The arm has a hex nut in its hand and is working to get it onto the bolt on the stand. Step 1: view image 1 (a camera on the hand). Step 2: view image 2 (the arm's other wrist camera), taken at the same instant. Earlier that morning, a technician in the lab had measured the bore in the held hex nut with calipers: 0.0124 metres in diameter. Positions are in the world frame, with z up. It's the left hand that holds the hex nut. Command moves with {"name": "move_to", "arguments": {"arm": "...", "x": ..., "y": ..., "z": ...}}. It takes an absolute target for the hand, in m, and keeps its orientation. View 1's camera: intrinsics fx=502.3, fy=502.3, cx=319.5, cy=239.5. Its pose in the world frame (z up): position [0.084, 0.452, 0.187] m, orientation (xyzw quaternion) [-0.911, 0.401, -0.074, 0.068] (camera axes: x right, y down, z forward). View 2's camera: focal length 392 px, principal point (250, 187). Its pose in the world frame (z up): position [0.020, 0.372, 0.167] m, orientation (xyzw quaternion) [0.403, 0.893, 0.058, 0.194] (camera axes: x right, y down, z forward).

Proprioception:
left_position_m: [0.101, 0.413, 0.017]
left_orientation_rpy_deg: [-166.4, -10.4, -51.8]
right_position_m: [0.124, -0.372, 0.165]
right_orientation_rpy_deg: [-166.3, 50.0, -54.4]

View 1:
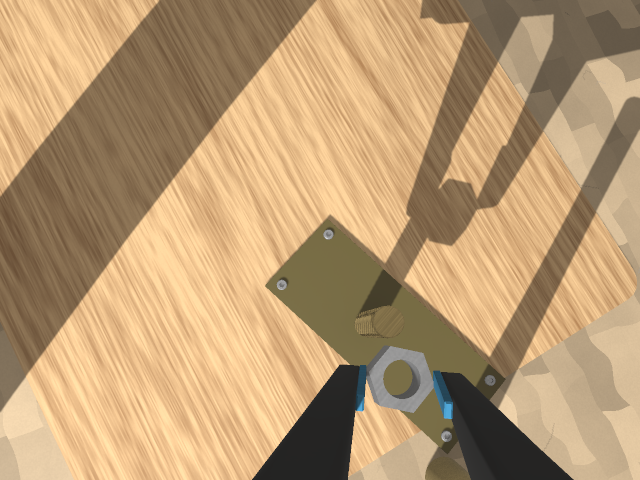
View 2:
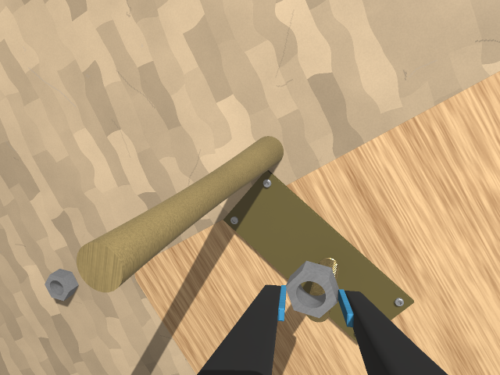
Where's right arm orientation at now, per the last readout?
[-166.3, 50.0, -54.4]
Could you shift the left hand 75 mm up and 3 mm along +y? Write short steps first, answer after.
Now at [0.101, 0.413, 0.017]
Move by [0.000, 0.003, 0.075]
x: 0.101 + 0.000 = 0.101
y: 0.413 + 0.003 = 0.416
z: 0.017 + 0.075 = 0.092
Answer: {"name": "move_to", "arguments": {"arm": "left", "x": 0.101, "y": 0.416, "z": 0.092}}
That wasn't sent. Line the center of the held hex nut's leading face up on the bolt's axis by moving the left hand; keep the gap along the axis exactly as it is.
{"name": "move_to", "arguments": {"arm": "left", "x": 0.115, "y": 0.425, "z": 0.017}}
